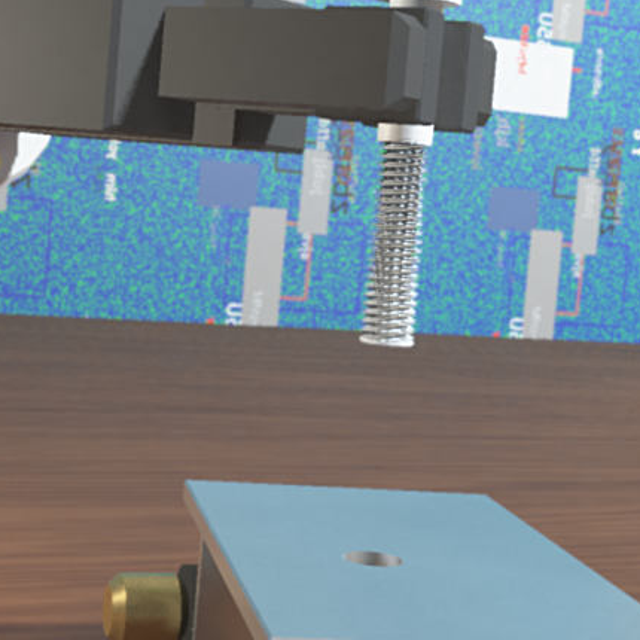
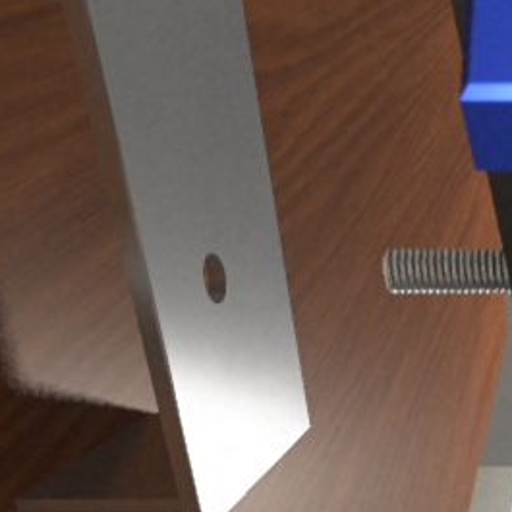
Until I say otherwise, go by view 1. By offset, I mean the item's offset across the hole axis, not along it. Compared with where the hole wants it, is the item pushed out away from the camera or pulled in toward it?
Pushed out

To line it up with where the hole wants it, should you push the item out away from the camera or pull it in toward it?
Pull in

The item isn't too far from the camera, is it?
Yes, it is.

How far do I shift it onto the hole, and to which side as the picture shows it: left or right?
0.9 mm to the right

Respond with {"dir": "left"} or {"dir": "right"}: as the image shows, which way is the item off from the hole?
{"dir": "left"}
